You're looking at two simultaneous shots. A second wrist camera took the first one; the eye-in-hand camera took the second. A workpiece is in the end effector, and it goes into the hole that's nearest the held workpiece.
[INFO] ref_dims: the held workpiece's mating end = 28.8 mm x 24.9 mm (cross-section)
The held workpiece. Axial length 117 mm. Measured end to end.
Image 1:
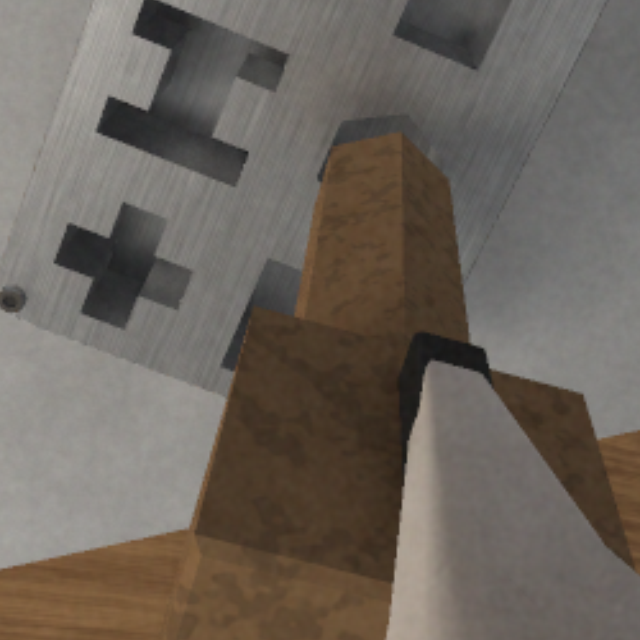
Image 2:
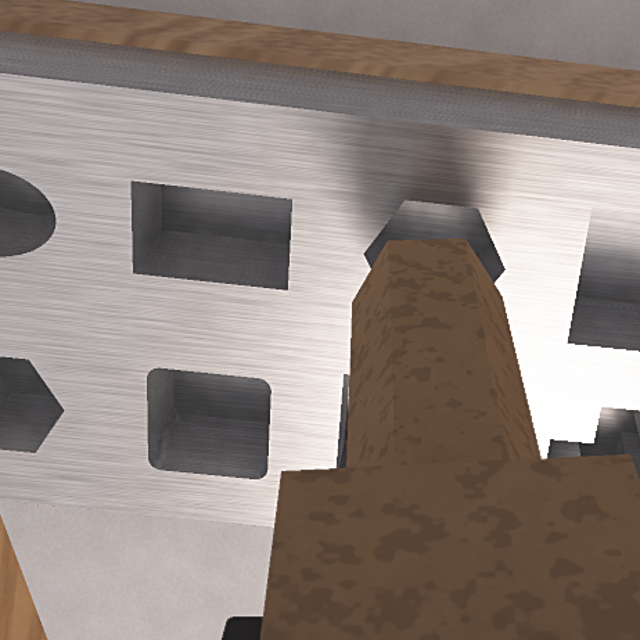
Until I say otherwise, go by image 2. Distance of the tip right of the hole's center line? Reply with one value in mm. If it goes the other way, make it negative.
-1
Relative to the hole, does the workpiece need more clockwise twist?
Yes.
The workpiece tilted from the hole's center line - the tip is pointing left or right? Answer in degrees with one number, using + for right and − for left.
-5
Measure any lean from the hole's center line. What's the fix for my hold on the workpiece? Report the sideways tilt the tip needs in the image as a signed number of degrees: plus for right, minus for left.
5°
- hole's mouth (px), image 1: x=380, y=170
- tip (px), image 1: x=381, y=193
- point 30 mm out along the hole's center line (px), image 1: x=383, y=224
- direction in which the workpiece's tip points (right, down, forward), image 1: [0.04, -0.34, 0.94]
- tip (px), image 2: x=427, y=299
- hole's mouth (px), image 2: x=434, y=261
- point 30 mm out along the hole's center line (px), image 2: x=429, y=330
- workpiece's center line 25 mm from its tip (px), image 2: x=434, y=364
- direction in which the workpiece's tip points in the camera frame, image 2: [-0.08, -0.46, 0.88]
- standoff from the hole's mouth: 16 mm
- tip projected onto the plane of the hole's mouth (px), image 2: x=430, y=264
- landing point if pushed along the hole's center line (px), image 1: x=379, y=166
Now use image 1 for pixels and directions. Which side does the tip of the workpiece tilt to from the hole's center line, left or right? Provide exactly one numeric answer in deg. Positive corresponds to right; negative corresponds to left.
2
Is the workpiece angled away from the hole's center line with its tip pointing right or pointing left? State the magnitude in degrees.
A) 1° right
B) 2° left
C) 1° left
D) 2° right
D
